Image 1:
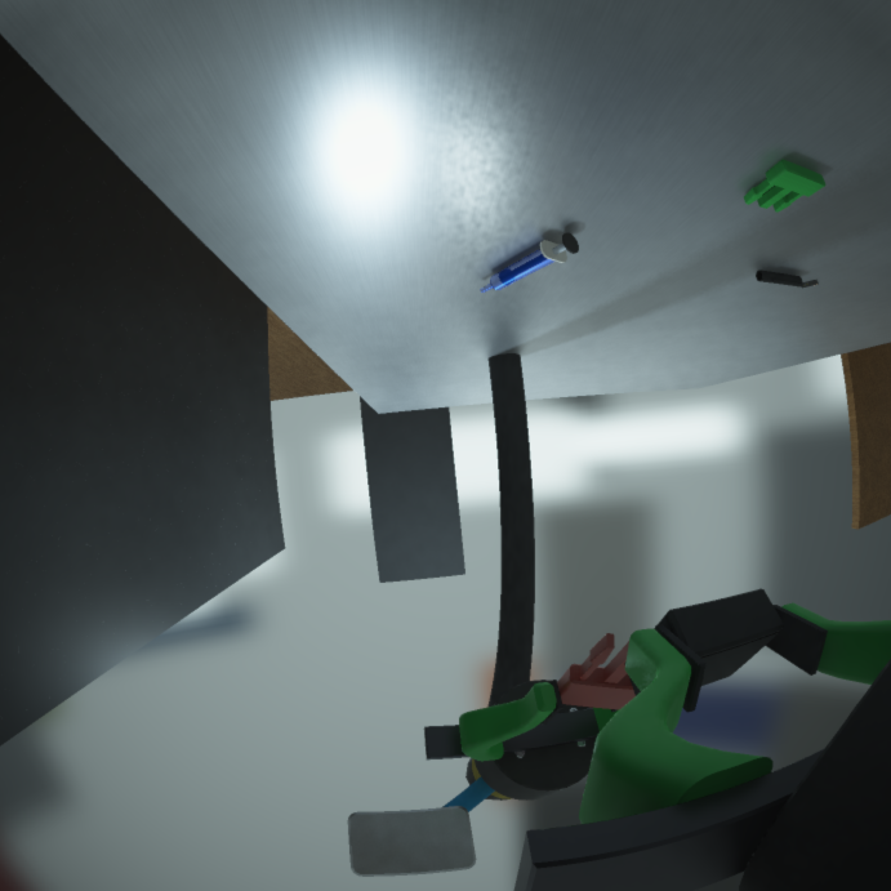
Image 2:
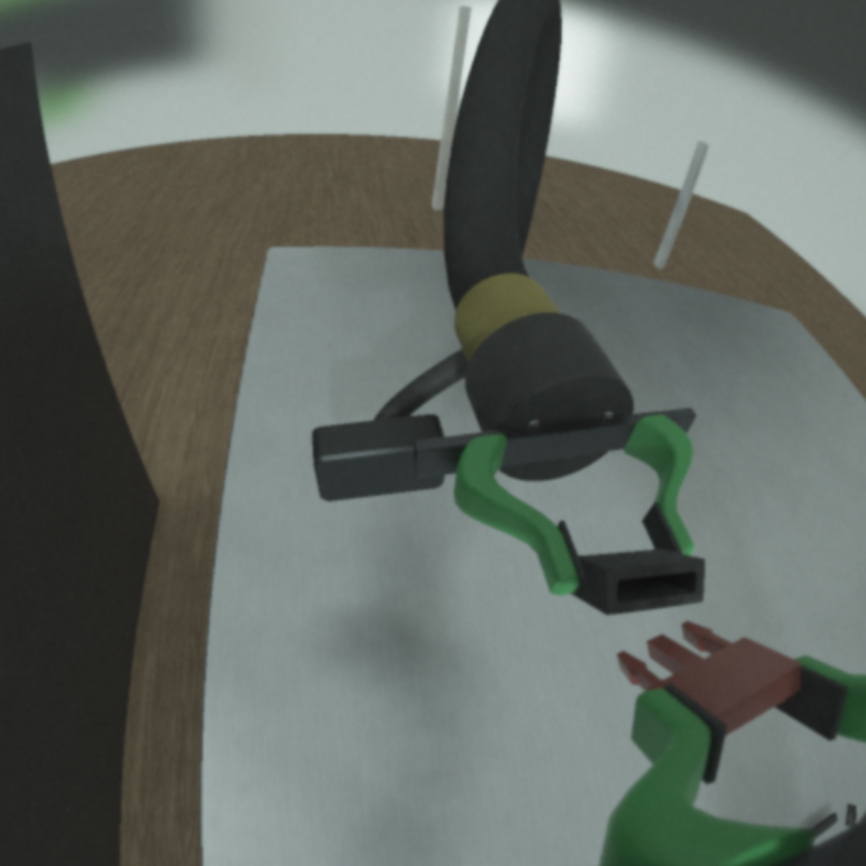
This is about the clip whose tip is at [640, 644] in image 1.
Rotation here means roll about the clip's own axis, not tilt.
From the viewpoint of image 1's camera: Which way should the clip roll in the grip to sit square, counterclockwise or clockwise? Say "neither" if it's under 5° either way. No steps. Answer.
counterclockwise
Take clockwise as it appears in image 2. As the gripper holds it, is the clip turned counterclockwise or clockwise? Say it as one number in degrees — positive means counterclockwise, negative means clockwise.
17
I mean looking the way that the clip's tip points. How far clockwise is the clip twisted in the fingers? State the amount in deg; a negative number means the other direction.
-17
